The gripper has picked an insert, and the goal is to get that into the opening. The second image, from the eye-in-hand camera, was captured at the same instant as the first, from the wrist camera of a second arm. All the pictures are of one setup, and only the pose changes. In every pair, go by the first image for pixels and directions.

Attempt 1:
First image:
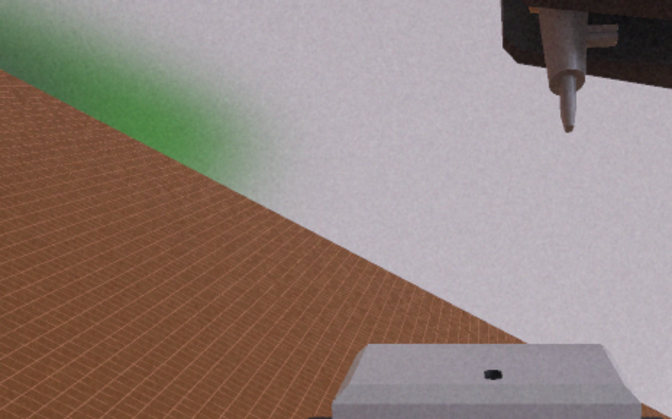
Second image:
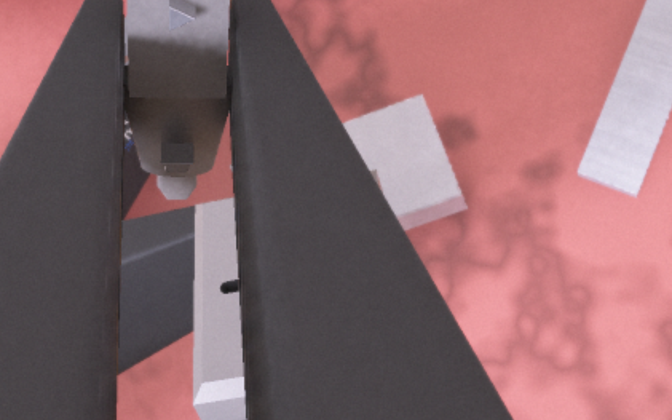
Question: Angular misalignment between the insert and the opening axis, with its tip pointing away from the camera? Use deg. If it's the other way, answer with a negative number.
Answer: -17.4

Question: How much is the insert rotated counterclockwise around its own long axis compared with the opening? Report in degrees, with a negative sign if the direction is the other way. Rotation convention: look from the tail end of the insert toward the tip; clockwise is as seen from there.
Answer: +1.4

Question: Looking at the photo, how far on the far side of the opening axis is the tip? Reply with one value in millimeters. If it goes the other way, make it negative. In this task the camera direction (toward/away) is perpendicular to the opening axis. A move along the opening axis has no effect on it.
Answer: 0

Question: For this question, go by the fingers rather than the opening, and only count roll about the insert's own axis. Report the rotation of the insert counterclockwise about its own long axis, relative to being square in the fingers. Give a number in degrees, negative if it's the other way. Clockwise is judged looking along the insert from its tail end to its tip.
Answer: -0.8

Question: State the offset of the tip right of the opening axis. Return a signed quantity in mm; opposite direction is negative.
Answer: +8
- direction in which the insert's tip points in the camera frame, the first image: [0.05, 1.00, -0.03]

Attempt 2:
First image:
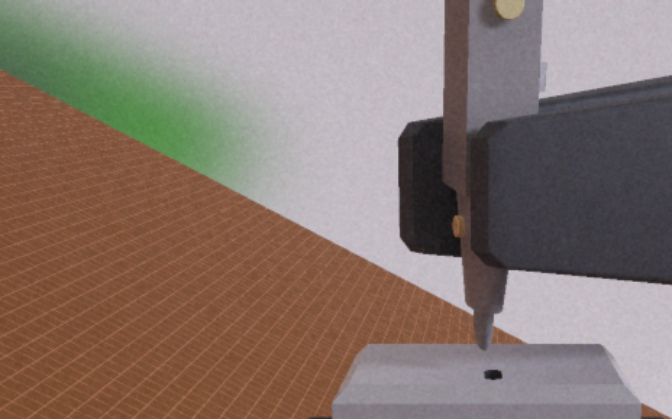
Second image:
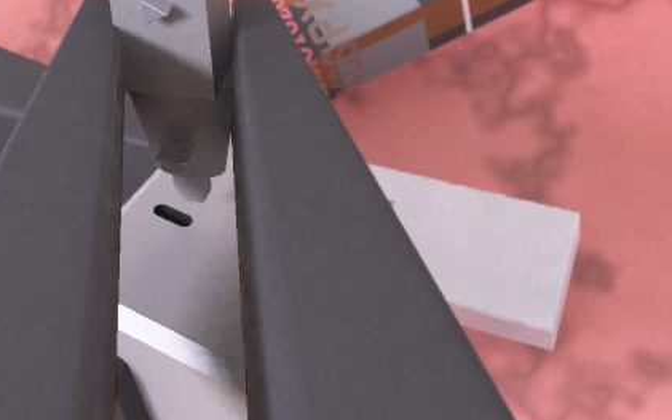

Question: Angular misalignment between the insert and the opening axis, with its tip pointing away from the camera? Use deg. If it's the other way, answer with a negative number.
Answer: +5.9

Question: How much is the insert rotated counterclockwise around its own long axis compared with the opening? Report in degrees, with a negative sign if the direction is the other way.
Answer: +15.2

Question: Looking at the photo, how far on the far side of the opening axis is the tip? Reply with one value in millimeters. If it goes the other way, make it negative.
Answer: +2

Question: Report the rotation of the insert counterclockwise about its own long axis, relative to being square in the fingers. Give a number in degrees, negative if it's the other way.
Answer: -17.6

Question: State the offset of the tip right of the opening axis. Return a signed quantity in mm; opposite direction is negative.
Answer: -1
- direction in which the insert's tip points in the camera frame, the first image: [-0.02, 0.93, 0.37]

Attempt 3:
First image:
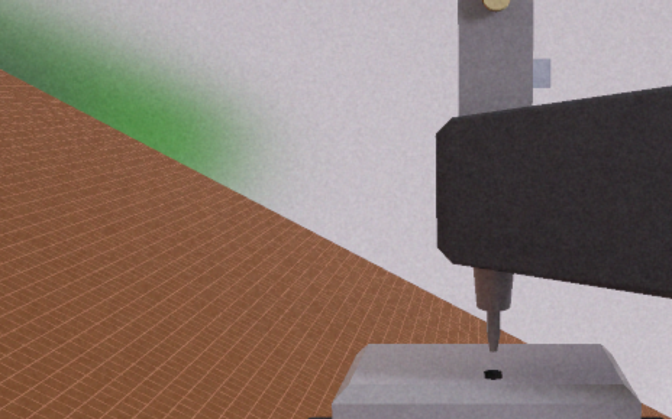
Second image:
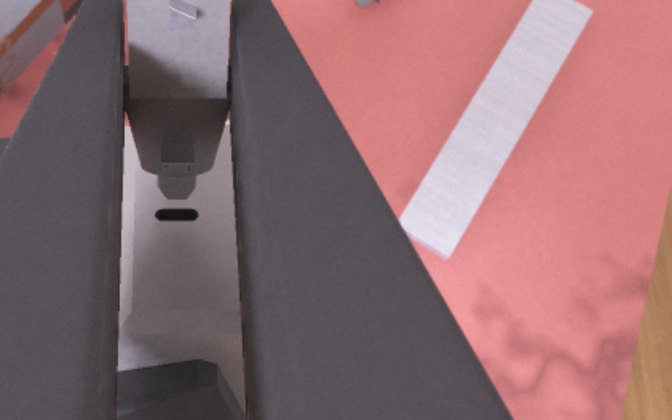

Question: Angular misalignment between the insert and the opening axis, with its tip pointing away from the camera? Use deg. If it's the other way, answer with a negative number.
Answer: 0.0

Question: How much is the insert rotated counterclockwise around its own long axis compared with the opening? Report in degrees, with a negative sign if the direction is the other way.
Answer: 0.0

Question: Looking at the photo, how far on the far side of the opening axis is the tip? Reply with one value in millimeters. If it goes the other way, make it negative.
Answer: 0

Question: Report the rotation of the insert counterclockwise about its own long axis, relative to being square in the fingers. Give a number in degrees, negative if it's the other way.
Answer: 0.0

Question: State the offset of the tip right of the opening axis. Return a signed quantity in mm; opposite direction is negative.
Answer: 0
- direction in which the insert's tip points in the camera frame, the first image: [0.00, 0.96, 0.27]
